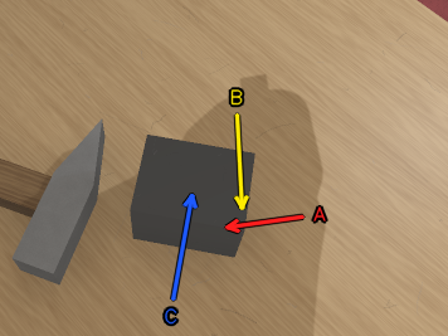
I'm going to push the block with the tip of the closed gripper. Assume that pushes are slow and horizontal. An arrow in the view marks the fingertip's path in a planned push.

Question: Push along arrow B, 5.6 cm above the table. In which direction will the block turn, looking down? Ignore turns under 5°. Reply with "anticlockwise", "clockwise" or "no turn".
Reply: clockwise
